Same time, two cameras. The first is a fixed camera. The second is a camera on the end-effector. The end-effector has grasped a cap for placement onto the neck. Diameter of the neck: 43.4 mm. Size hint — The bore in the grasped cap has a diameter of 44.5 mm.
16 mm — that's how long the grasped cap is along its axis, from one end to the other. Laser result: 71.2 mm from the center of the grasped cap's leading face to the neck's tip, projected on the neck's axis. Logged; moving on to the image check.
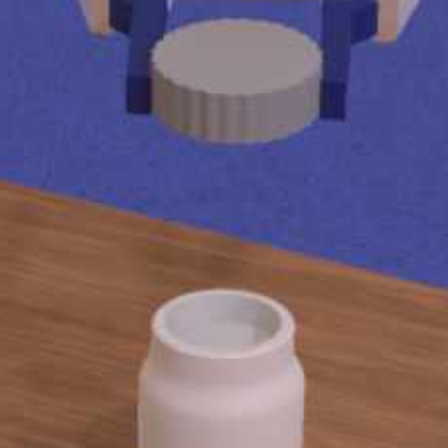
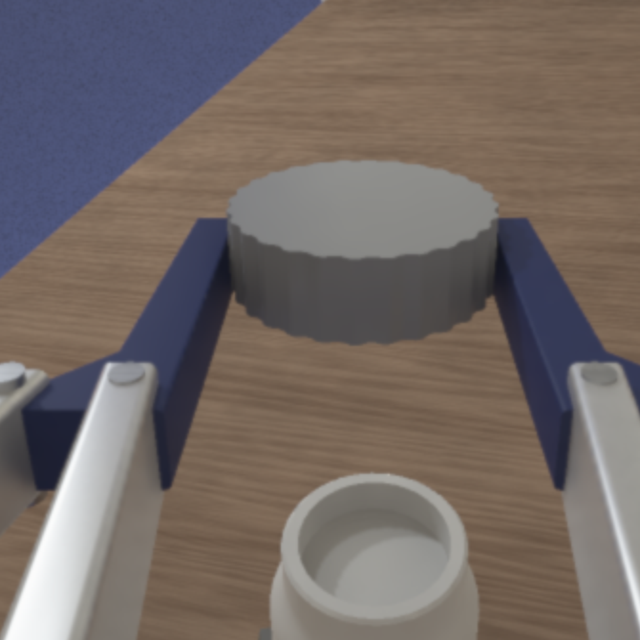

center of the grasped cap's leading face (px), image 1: (236, 103)
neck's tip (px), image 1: (223, 321)
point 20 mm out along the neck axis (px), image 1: (224, 261)
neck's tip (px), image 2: (374, 539)
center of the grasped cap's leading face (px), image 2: (362, 278)
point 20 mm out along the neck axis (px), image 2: (374, 475)
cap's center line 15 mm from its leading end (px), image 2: (362, 205)
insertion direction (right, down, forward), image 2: [0.01, 0.88, 0.48]
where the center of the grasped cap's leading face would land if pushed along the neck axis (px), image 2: (364, 539)
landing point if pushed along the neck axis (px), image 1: (230, 321)
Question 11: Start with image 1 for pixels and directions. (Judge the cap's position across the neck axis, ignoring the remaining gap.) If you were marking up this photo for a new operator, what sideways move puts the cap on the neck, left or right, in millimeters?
Left, 2.3 mm
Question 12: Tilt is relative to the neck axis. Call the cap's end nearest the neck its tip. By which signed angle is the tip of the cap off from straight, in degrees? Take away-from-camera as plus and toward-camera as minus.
+5.8°
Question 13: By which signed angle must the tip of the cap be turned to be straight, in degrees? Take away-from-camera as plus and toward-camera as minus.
-5.8°
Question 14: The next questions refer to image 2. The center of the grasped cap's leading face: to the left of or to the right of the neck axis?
left
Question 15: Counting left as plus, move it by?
-2.3 mm
